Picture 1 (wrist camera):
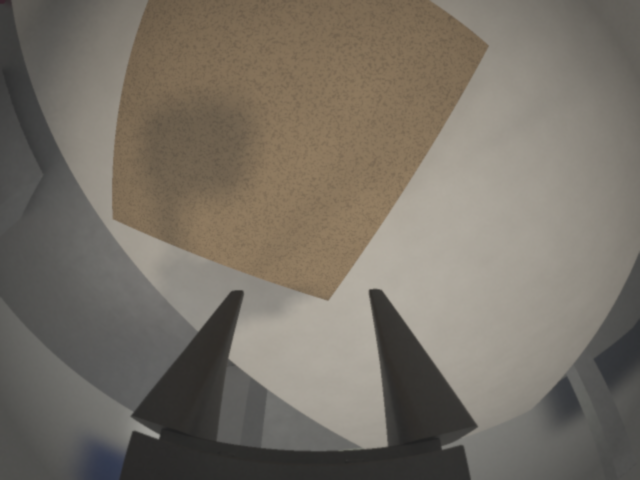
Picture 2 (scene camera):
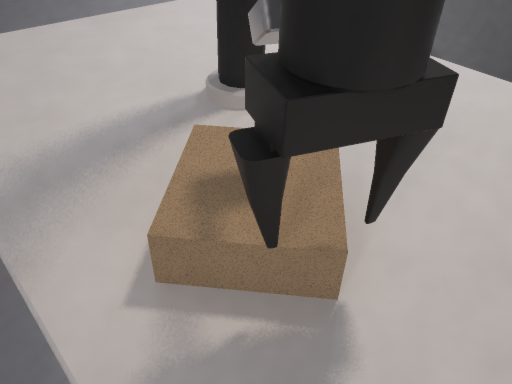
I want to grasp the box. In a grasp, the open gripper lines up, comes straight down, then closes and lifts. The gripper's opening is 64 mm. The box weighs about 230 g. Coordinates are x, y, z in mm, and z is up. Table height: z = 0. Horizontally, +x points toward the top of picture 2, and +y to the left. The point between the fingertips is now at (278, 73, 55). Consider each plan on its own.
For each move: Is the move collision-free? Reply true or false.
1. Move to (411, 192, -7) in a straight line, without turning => false
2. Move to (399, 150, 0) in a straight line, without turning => false
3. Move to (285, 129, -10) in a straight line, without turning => false
